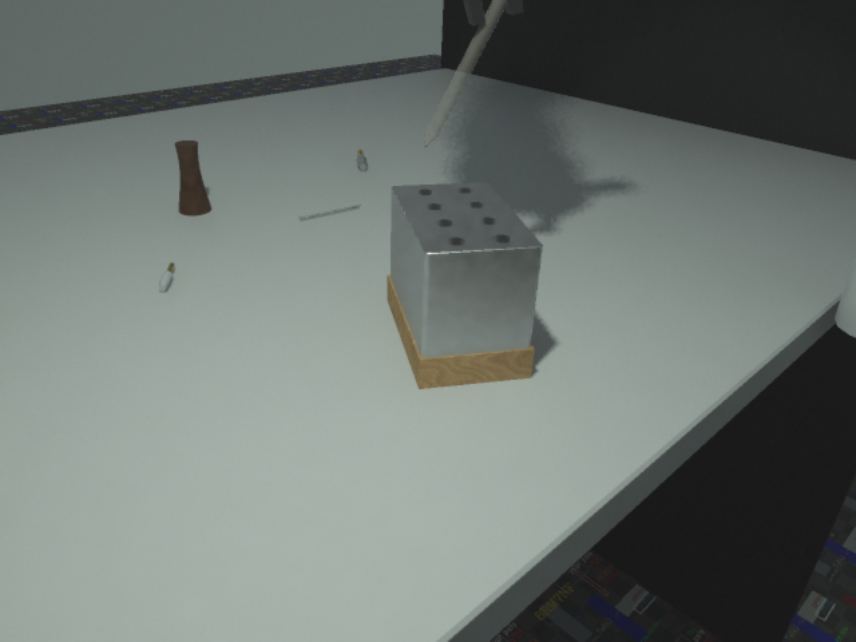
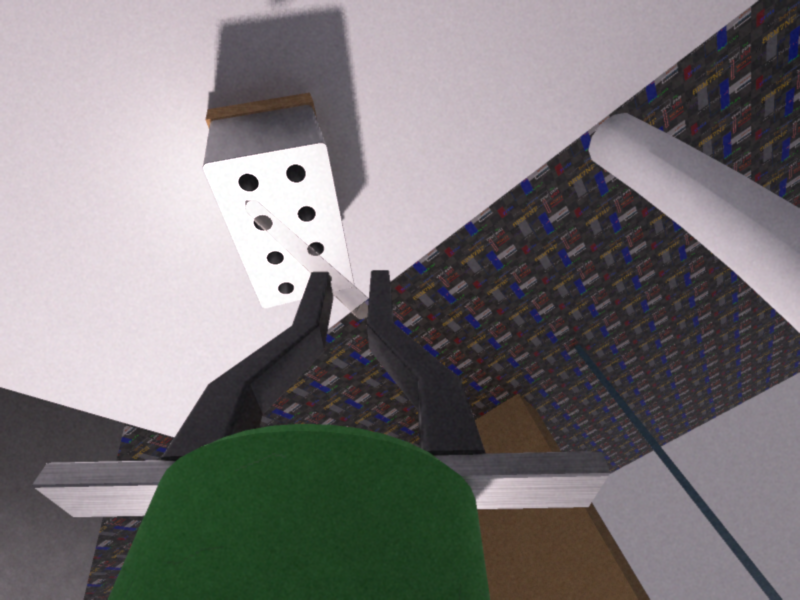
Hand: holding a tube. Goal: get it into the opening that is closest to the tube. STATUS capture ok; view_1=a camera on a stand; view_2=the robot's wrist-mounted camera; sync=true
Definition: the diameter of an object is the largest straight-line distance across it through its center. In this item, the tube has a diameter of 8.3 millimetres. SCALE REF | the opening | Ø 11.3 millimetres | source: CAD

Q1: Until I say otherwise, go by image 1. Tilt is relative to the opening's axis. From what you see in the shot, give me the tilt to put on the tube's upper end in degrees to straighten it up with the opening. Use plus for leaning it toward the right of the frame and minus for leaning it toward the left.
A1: -25°

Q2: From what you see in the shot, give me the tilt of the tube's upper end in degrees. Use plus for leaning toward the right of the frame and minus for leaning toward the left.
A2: 25°

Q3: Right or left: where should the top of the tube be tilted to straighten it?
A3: left

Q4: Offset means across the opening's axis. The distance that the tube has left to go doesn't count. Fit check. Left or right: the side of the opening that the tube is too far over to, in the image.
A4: Left

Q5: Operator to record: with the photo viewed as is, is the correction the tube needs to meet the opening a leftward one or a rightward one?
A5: Rightward

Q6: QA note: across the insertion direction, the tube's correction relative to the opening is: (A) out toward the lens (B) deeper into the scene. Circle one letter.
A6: A

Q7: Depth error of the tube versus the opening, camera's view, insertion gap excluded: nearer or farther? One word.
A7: farther

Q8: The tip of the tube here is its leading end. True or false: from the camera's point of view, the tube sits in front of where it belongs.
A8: False
